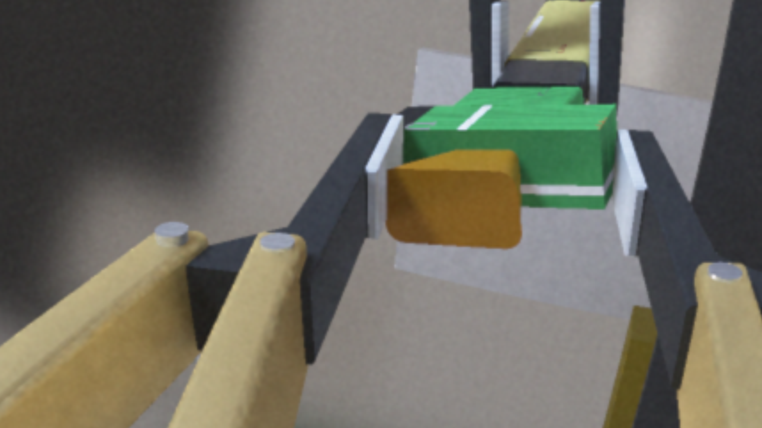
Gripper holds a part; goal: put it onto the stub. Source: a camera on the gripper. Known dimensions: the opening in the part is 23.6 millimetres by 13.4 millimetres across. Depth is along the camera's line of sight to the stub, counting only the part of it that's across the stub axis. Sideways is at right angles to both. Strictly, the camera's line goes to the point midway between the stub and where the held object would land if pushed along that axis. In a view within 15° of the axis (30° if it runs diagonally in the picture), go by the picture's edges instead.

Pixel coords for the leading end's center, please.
(529, 121)

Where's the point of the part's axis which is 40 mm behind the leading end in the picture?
(466, 189)

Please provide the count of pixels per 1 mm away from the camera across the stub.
3.9

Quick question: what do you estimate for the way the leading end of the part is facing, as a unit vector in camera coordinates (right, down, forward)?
[0.32, -0.31, 0.89]

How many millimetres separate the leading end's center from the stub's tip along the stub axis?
12 mm

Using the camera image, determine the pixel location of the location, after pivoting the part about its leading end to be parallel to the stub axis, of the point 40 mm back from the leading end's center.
(497, 192)

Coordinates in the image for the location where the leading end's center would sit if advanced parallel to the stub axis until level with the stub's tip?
(536, 105)

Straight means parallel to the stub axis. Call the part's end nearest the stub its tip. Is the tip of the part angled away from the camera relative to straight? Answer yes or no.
no

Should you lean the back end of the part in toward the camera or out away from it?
toward

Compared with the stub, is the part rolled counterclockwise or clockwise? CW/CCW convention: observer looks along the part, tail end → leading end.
counterclockwise

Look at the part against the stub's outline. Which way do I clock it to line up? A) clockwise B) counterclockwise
A

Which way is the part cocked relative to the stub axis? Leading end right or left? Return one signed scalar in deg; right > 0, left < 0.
8

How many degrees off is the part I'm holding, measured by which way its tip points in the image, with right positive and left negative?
8°

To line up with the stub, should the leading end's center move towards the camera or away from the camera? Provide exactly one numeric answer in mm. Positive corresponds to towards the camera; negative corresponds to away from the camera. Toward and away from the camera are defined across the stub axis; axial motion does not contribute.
0

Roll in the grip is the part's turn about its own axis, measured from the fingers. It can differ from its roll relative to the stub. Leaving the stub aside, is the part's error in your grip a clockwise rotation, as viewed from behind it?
No
